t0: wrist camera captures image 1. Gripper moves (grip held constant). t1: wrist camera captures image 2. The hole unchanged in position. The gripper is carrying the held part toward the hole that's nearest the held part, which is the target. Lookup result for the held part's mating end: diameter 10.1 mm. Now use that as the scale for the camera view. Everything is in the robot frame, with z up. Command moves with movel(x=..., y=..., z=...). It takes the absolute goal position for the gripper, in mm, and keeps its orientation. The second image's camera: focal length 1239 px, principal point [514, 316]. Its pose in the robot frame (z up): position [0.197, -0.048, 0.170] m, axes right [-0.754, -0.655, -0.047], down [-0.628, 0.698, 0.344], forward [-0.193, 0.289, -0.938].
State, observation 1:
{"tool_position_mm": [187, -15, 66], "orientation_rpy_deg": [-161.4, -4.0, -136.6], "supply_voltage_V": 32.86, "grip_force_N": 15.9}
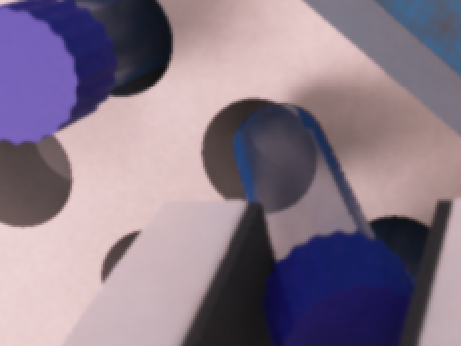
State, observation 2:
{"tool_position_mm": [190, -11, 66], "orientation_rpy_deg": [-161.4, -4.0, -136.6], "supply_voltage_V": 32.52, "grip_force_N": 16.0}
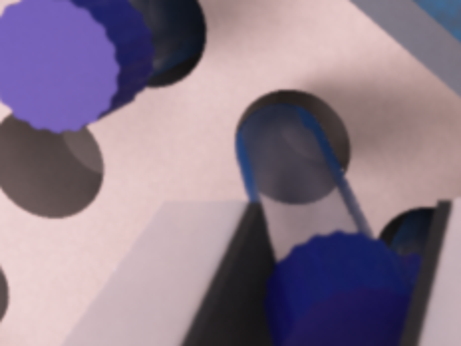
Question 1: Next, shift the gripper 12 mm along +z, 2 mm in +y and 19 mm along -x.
movel(x=171, y=-9, z=78)
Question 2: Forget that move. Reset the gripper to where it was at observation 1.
movel(x=187, y=-15, z=66)
